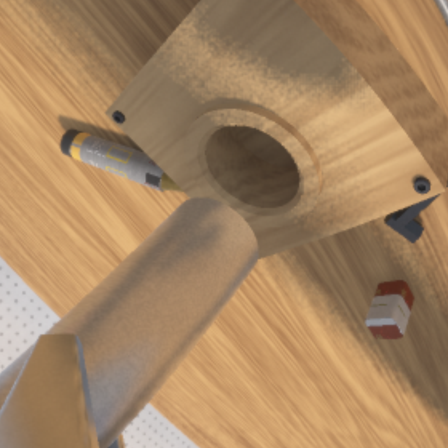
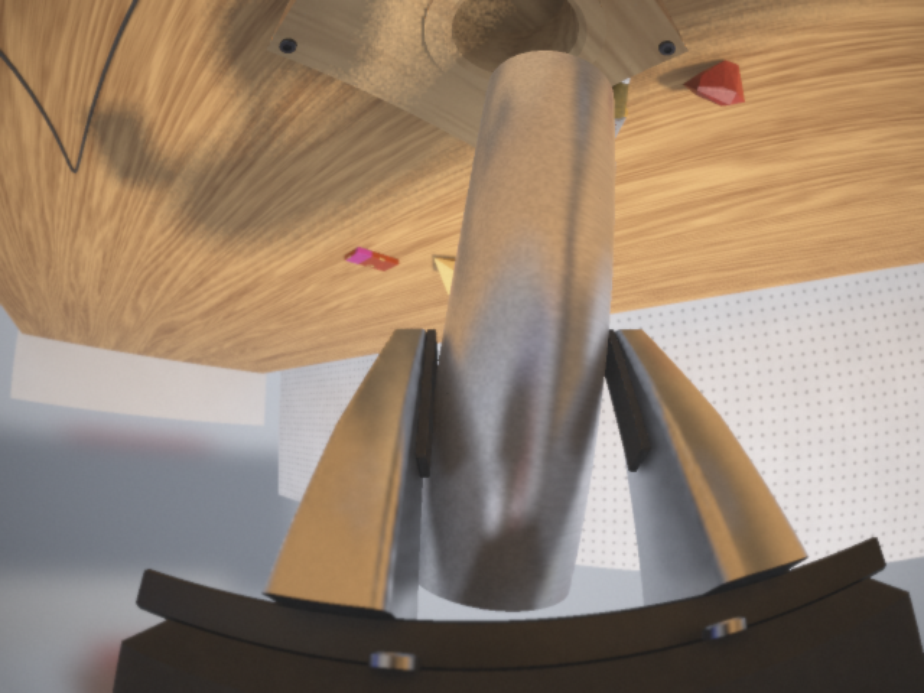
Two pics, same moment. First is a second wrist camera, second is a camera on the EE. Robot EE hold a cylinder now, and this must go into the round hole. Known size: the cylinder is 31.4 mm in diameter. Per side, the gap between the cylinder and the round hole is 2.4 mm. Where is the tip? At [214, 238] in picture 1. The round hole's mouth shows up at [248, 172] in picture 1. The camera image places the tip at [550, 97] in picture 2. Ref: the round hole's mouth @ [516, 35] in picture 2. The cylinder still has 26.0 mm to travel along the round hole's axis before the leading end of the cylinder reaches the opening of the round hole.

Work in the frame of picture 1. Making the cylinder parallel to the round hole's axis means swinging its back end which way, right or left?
right

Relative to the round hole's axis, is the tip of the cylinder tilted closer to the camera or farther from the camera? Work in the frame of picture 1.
farther

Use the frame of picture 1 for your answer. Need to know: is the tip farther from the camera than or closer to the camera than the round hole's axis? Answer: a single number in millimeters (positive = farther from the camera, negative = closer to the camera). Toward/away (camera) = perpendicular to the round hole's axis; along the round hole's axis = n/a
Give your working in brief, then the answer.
Picture 1: tip at [214, 238], round hole at [248, 172]
Picture 2: tip at [550, 97], round hole at [516, 35]
Let g be the gap along the axis, d the offset away from picture 1's camera, and s the offset to the right in picture 1
s ≈ 2.6 mm
In picture 1 it looks 23.4 mm out along the axis: 0.74 g + 0.67 d - 0.01 s = 23.4
In picture 2 it looks 6.6 mm across the axis (right is positive): 0.84 d + 0.54 s = 6.6
Solving: g = 26.1 mm, d = 6.2 mm
Answer: 6.2
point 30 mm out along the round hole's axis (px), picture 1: [208, 234]
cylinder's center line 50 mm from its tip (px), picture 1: [116, 348]
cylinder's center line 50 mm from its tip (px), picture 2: [532, 283]
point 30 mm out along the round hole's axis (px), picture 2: [524, 106]
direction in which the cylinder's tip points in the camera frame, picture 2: [0.15, -0.97, 0.17]
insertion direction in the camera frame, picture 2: [-0.01, -0.98, 0.20]
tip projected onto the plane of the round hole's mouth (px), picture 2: [540, 37]
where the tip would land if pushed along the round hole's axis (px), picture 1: [248, 186]

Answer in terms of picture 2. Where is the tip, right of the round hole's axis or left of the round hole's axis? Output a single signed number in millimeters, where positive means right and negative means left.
6.6

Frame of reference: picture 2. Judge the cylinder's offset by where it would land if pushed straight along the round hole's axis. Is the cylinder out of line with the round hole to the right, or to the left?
right

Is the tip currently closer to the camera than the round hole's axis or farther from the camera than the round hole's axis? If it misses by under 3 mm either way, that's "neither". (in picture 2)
neither

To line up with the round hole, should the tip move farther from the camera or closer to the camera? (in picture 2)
closer
